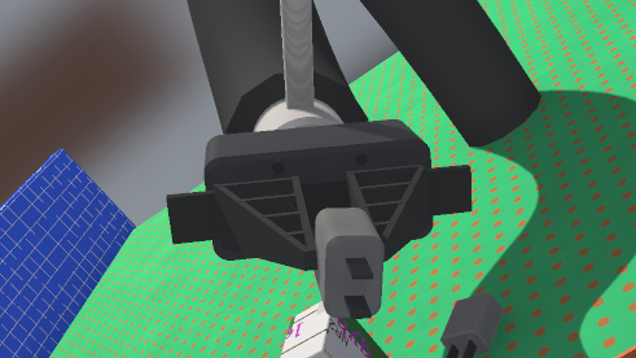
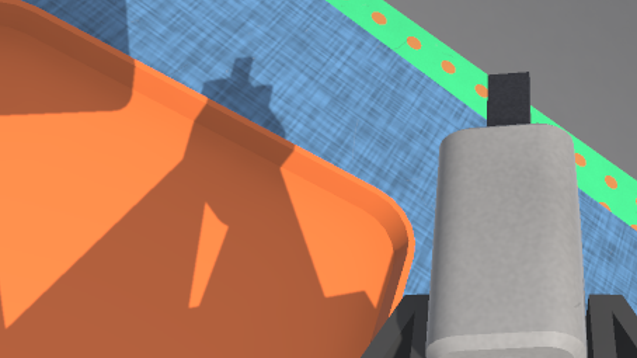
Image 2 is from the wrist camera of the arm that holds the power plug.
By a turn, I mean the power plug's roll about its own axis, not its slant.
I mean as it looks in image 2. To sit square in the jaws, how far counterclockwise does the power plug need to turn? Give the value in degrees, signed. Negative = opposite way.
-6.1

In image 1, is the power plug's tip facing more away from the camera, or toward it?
Toward

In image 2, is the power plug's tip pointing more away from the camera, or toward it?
Away
